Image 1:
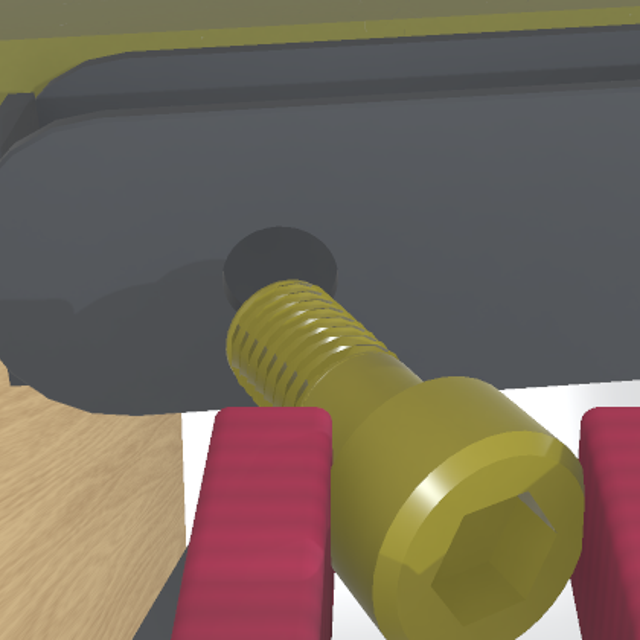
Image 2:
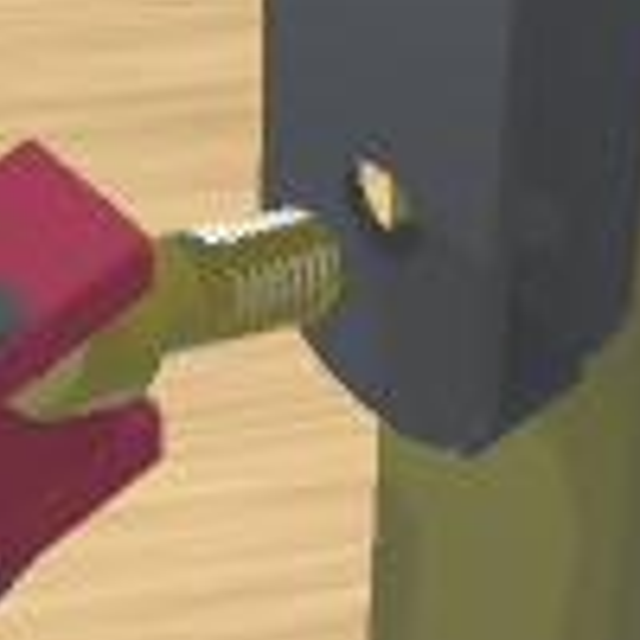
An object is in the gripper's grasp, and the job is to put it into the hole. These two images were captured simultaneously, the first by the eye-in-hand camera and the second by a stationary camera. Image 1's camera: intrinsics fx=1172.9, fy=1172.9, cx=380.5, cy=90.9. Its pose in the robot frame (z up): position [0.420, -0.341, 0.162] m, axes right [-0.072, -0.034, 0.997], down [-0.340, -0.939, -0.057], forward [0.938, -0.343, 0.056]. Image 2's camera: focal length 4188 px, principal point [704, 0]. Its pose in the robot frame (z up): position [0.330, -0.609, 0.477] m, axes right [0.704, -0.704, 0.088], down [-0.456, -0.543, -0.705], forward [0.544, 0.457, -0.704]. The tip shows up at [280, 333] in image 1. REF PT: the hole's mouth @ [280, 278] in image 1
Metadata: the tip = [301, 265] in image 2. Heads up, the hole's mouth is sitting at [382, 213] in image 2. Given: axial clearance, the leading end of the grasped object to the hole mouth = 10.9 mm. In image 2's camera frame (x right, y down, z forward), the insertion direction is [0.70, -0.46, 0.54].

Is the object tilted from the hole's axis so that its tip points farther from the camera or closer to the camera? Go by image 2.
Farther
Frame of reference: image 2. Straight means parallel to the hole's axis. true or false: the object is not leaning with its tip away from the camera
false
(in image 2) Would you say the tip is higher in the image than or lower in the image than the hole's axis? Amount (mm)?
0.0 mm
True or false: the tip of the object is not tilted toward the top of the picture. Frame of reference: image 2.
True
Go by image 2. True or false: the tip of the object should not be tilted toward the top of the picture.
False
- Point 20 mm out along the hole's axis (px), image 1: [278, 387]
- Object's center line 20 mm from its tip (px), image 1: [378, 437]
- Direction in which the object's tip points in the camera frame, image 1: [-0.48, -0.26, 0.84]
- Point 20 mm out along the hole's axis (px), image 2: [232, 310]
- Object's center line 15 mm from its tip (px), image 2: [195, 288]
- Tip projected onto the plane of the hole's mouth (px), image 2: [382, 213]
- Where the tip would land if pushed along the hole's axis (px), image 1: [280, 278]
